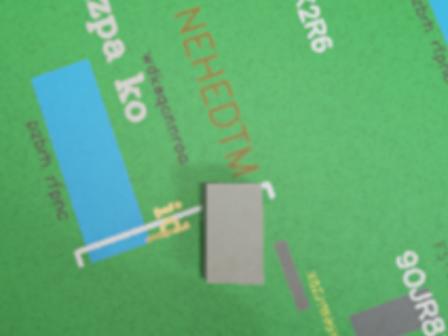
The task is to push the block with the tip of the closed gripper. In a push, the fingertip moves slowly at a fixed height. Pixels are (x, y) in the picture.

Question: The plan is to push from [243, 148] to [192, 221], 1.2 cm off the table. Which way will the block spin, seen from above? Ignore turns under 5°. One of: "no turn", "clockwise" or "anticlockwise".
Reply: anticlockwise
